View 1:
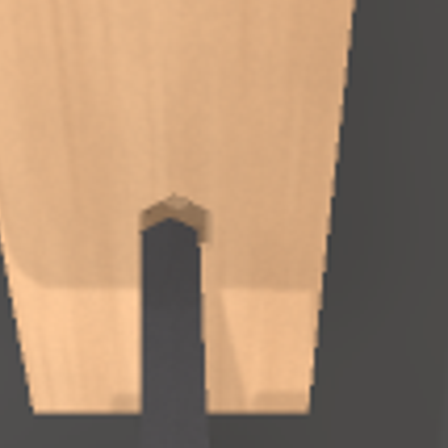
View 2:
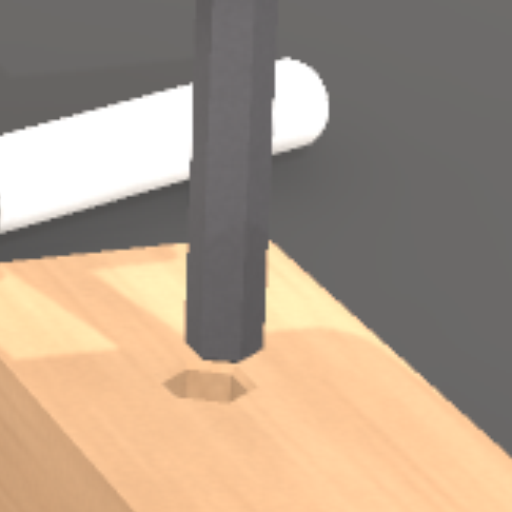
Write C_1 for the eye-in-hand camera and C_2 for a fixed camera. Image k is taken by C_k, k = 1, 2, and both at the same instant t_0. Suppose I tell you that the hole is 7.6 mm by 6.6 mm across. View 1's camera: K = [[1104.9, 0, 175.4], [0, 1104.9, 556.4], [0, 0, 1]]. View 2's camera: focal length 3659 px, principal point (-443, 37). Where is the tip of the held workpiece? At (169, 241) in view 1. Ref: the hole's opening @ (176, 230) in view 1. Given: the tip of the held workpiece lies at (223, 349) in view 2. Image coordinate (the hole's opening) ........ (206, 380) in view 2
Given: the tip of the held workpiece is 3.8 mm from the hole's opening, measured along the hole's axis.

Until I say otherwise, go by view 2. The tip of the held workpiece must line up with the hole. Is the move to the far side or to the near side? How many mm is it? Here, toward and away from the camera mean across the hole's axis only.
1.3 mm to the far side
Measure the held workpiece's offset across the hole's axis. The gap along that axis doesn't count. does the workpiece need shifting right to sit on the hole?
no
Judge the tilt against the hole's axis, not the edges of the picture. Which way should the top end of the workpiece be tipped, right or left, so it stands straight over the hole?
It should be tipped right.
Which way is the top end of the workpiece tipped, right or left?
It's tipped left.
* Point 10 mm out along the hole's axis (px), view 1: (174, 296)
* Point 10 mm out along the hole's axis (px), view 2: (213, 276)
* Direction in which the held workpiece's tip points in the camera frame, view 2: [0.03, 0.93, 0.36]
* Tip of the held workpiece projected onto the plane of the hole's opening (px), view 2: (220, 388)
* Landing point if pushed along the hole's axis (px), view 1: (170, 216)
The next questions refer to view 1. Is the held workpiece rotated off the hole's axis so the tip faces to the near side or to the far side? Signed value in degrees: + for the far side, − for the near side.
0
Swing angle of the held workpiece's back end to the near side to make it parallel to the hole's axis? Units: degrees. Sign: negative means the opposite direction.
0
